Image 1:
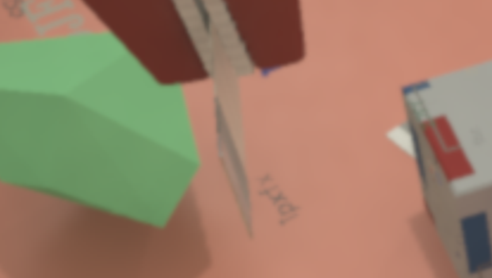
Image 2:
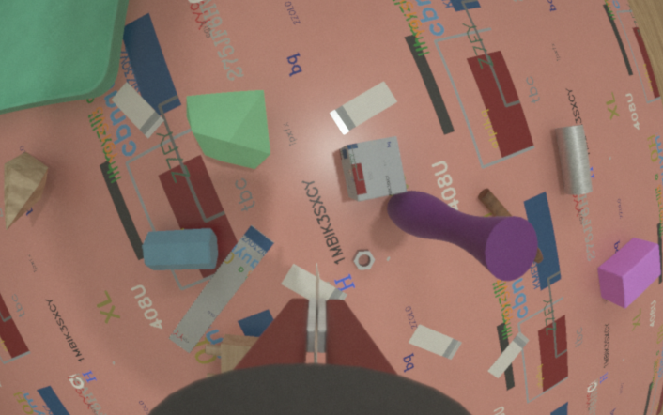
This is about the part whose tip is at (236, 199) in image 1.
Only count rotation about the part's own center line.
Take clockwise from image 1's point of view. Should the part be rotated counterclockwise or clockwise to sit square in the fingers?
Counterclockwise

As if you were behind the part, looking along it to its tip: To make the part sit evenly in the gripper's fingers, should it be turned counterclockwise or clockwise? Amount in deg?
Clockwise, 4.1°

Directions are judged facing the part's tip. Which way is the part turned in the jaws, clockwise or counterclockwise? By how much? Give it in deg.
Clockwise, 4.1°
